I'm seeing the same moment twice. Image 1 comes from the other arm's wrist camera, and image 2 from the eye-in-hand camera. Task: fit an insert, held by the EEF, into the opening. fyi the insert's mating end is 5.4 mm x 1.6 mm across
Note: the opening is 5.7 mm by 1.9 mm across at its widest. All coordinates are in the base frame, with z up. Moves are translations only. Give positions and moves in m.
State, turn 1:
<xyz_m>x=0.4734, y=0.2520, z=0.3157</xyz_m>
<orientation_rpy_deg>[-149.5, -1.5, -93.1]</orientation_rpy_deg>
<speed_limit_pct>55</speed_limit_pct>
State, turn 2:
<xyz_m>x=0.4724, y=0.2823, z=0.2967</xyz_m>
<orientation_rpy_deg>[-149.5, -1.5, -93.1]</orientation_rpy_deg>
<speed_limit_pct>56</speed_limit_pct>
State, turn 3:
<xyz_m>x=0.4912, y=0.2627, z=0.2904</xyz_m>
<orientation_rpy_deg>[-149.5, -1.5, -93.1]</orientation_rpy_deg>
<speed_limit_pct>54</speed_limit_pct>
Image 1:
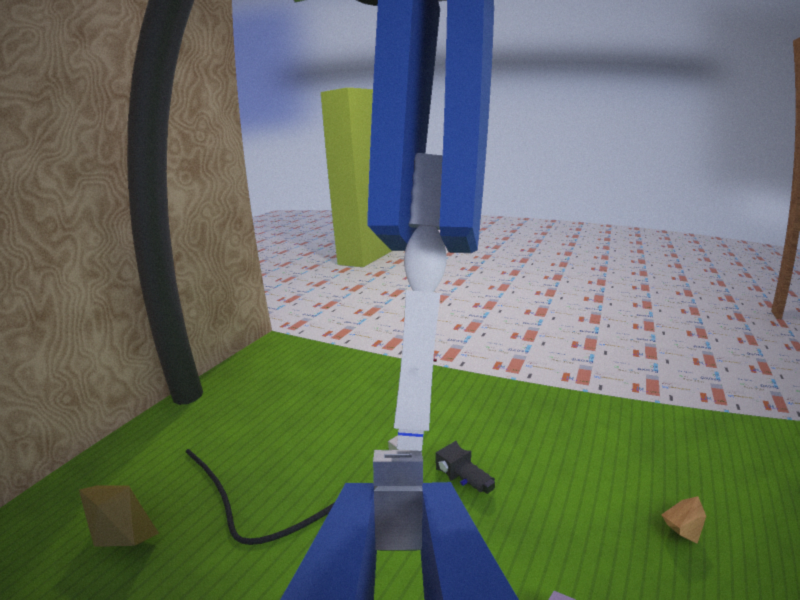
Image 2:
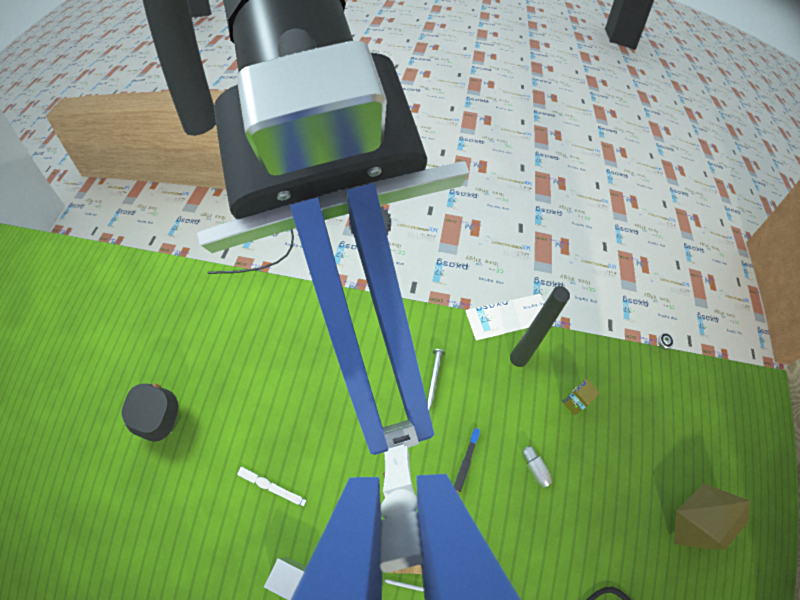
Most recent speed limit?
54%

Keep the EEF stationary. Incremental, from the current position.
x=0.0000, y=0.0000, z=0.0000
